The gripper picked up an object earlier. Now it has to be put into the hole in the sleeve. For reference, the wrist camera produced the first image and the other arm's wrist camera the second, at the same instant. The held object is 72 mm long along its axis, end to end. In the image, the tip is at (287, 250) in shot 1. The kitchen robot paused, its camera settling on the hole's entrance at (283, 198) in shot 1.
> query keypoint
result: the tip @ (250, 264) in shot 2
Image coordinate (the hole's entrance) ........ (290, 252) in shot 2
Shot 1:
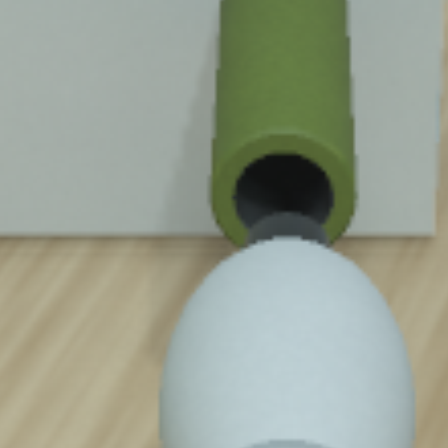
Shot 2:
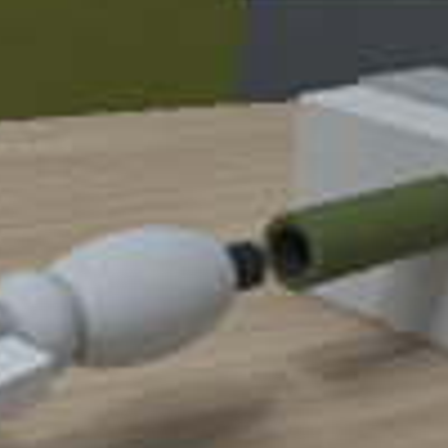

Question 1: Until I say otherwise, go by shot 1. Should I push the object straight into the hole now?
Yes. It's lined up and straight, so guide it straight in.
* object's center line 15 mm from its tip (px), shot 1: (287, 345)
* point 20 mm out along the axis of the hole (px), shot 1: (283, 316)
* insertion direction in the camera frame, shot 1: [0.00, -0.62, 0.79]
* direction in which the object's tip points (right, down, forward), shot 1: [0.00, -0.62, 0.79]
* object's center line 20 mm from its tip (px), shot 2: (154, 291)
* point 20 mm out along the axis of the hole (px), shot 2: (199, 277)
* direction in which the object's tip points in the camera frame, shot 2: [0.72, -0.23, 0.65]
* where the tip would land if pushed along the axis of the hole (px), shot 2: (291, 252)
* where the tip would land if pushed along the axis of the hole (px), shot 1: (287, 198)

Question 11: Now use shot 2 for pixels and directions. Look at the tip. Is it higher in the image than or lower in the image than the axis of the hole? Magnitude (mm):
0.2 mm lower
